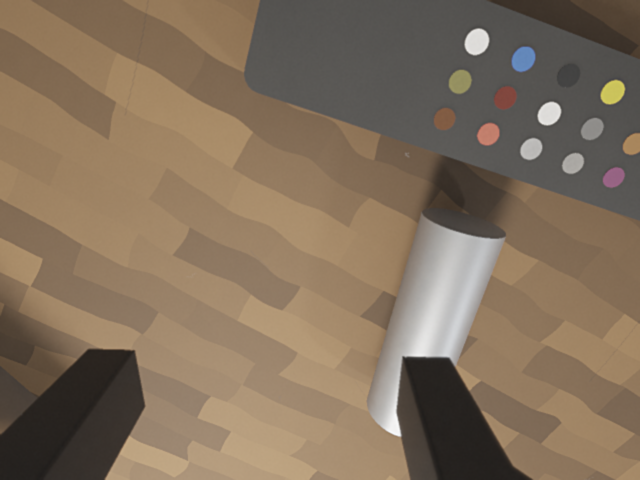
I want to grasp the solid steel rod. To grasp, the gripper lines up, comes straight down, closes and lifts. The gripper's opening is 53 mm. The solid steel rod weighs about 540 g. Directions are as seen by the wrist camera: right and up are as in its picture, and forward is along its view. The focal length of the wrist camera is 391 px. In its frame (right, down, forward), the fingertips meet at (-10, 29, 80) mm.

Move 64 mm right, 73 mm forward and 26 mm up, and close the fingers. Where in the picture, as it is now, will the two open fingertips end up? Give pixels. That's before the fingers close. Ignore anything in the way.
(388, 247) and (523, 250)

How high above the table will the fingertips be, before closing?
12 mm

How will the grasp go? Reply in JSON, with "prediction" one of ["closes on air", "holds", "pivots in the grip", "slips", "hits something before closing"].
{"prediction": "pivots in the grip"}

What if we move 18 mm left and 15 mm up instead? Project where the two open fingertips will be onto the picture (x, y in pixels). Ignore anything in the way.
(54, 305) and (312, 311)

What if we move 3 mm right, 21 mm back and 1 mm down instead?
(97, 433) and (445, 441)
